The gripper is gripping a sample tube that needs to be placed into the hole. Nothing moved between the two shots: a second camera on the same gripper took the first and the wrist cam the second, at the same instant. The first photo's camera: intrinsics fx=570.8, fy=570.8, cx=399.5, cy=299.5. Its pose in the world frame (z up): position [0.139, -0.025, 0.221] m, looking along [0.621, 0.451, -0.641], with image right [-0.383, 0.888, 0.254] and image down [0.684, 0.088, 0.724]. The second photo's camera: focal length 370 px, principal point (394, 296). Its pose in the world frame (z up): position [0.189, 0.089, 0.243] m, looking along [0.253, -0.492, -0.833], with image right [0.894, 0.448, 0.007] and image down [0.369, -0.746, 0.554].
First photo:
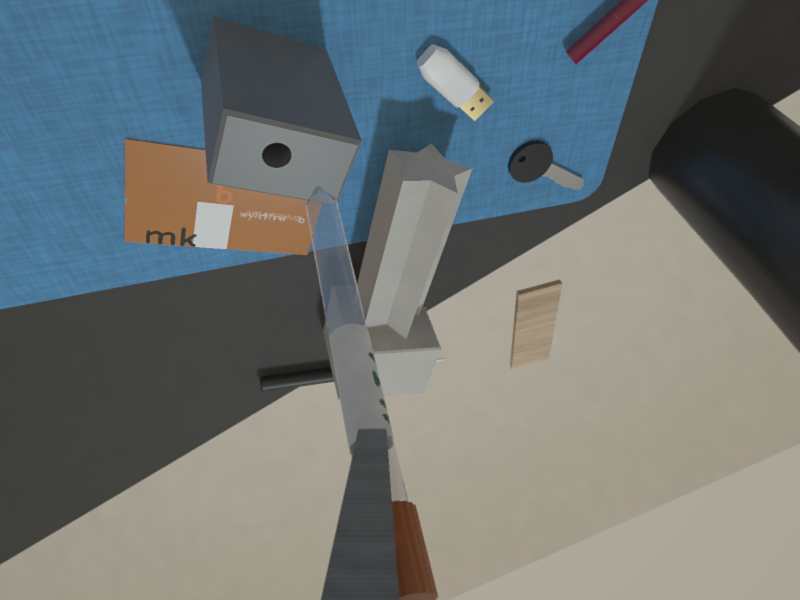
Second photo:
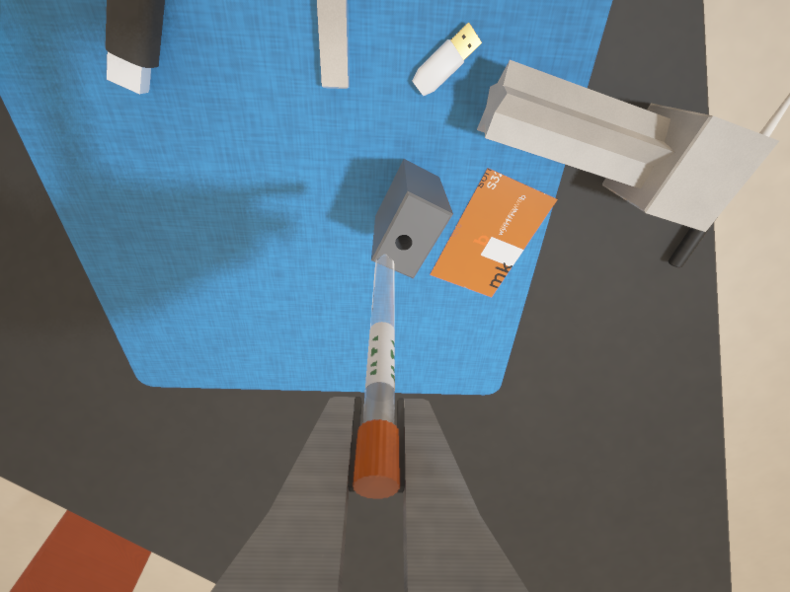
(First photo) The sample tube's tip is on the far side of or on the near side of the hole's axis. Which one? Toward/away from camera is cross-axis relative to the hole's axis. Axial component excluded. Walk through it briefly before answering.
The first photo: tip at (318, 189), hole at (276, 155)
The second photo: tip at (385, 255), hole at (403, 242)
Let g be the gap along the axis, d the offset away from the first photo's camera, and s the offset to the right in the first photo
s ≈ 9.1 mm
In the first photo it looks 10.0 mm out along the axis: 0.55 g + 0.83 d - 0.04 s = 10.0
In the second photo it looks -8.5 mm across the axis (right is positive): 1.0 d + 0.07 s = -8.5
Solving: g = 32.6 mm, d = -9.1 mm
So: Near side
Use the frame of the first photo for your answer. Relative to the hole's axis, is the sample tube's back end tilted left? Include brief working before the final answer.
Tip at (318, 189)
50 mm back along its center line: (349, 336)
If it were straight, that would be at (357, 335)
The difference has a component of 8.7 px left
At about 4.91 px/mm, that's 8.7 / 4.91 = 1.8 mm
Its back end leans asin(1.8 / 50) = 2° that way, so its tip points right
So: Yes
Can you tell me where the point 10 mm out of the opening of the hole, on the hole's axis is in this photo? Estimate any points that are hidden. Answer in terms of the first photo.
(280, 174)
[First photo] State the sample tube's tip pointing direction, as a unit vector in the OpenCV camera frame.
[-0.22, -0.73, 0.65]
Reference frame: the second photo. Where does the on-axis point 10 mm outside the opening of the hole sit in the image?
(404, 251)
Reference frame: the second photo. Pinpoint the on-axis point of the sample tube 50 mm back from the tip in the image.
(382, 331)
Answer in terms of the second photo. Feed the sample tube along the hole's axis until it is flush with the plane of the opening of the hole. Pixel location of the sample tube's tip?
(386, 226)
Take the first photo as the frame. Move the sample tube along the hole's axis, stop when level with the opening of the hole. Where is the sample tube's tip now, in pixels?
(300, 123)
